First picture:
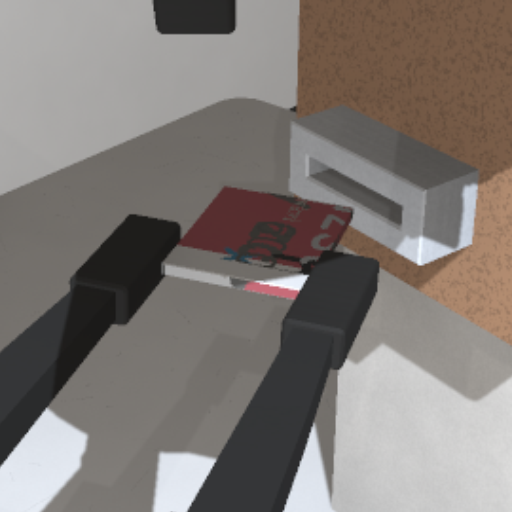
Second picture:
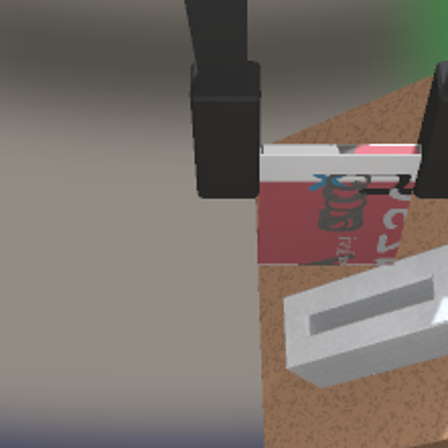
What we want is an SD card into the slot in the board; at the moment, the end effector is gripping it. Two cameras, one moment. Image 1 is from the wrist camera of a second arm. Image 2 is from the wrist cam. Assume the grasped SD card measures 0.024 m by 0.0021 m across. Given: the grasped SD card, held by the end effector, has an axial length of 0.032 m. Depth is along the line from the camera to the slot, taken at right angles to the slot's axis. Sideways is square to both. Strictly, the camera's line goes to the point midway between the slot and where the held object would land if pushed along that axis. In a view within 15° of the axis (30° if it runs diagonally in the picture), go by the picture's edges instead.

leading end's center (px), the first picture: (288,200)
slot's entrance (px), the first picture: (351,191)
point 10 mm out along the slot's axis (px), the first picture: (310,205)
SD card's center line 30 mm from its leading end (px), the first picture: (236,276)
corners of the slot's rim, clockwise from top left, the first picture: (307,157), (400,207), (399,227), (306,176)
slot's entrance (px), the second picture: (367,306)
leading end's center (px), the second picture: (325,260)
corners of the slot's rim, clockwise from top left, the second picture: (307,314), (429,276), (432,297), (308,334)
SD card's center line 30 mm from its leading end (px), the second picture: (339,157)
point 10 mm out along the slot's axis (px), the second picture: (340,286)
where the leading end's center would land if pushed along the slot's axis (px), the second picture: (367,292)
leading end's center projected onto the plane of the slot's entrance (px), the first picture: (353,178)

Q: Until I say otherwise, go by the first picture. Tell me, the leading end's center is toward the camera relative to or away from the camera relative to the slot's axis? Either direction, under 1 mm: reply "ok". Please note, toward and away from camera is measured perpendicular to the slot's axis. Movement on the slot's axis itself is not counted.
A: toward

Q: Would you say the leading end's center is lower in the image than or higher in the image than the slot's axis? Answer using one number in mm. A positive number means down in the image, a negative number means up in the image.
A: -2.2

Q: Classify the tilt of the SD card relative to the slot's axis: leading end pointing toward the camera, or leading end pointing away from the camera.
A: away

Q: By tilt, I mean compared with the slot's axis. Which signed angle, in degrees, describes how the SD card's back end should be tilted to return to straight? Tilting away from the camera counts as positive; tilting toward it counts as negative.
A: +31°

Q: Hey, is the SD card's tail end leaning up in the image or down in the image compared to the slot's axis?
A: down

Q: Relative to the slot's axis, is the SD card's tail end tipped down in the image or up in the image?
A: down

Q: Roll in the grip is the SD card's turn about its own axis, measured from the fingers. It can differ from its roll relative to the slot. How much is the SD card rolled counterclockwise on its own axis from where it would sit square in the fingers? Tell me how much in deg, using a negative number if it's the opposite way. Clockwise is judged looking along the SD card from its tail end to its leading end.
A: 0
